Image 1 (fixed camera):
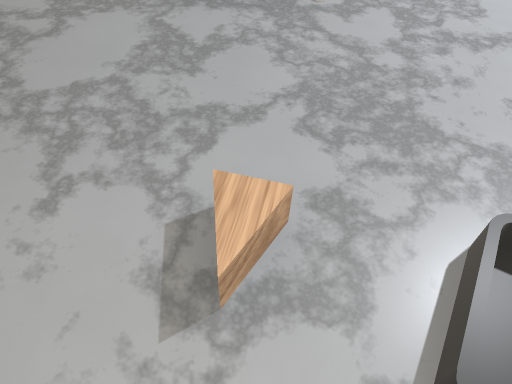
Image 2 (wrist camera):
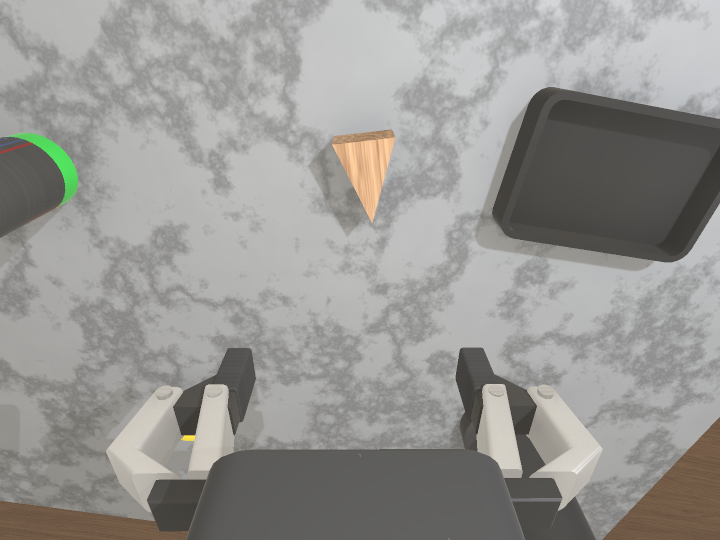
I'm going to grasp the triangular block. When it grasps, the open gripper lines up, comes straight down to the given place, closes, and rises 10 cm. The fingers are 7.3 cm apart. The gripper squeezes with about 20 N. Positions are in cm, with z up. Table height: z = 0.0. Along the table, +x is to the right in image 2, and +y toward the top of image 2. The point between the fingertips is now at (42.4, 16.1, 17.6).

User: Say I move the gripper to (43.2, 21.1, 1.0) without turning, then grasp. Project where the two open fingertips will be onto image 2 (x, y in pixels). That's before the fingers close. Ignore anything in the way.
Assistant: (311, 134) and (422, 134)

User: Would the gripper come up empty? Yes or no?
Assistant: No
